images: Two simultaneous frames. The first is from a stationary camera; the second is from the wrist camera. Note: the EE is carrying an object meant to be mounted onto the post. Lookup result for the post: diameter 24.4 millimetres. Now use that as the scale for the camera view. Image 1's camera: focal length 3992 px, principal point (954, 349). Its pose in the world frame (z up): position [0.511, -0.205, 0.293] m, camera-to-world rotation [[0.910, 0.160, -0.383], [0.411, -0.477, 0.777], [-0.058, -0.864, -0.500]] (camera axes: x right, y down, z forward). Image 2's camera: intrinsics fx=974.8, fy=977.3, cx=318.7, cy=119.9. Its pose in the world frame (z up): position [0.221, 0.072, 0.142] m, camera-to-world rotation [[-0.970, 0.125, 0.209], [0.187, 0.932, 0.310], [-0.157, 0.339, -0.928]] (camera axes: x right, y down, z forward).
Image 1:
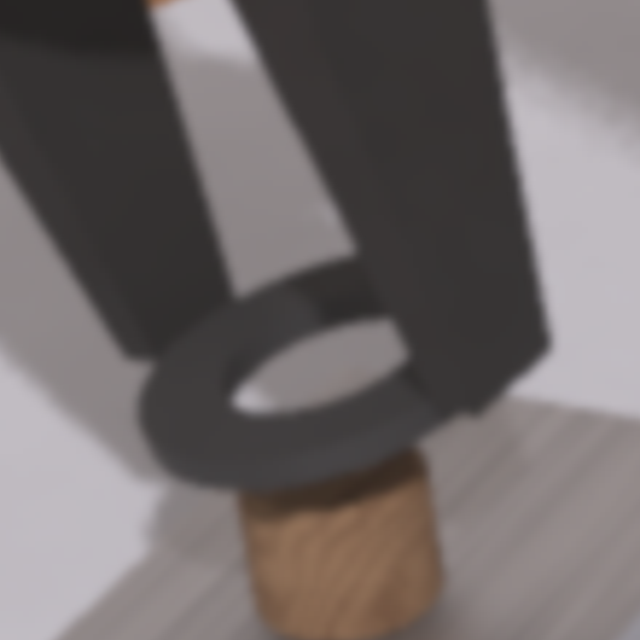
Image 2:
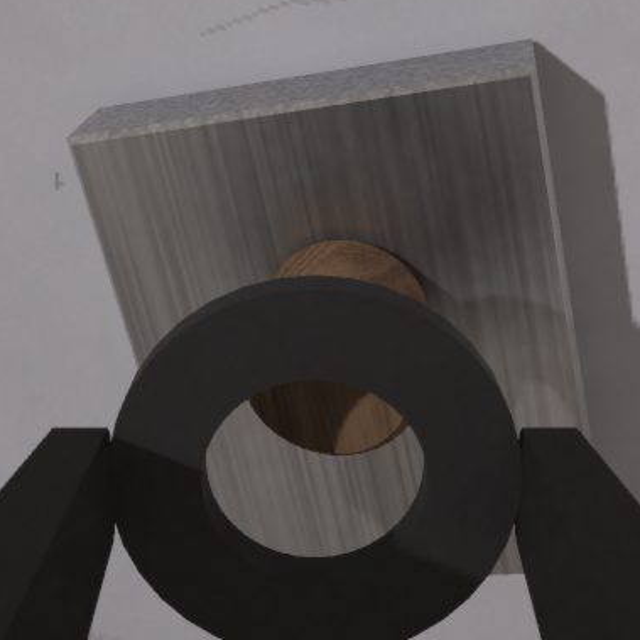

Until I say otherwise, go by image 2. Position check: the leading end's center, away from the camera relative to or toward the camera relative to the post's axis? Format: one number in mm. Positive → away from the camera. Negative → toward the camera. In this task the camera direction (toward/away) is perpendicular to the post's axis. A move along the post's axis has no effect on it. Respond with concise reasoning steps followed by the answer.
Image 2: leading end at (314, 462), post at (328, 386)
Image 1: leading end at (335, 379), post at (330, 466)
Let g be the gap along the axis, d the offset away from image 2's camera, and s the offset to the right in image 2
s ≈ 0.6 mm
In image 2 it looks 9.0 mm out along the axis: 0.59 g + 0.81 d = 9.0
In image 1 it looks 10.6 mm out along the axis: 0.86 g + 0.26 d + 0.44 s = 10.6
Solving: g = 11.1 mm, d = 3.0 mm
Final answer: 3.0
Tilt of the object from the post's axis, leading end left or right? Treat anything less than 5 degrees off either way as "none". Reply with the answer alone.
Left
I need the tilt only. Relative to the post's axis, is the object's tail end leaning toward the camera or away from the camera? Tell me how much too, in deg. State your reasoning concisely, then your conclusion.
Leading end at (314, 462)
10 mm back along its center line: (314, 512)
If it were straight, that would be at (300, 521)
The difference has a component of 10.4 px toward the camera
At about 7.02 px/mm, that's 10.4 / 7.02 = 1.5 mm
Its tail end leans asin(1.5 / 10) = 9° that way, so its leading end points away from the camera
Final answer: Toward, 9 degrees
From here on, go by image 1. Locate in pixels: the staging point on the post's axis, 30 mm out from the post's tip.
(296, 256)
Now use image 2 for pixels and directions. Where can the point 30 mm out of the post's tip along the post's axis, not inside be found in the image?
(285, 559)
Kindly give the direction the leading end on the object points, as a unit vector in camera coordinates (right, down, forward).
[0.00, -0.23, 0.97]
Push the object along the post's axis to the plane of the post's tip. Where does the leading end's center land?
(328, 406)
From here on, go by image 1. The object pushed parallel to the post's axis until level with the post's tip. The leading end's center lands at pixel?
(347, 455)
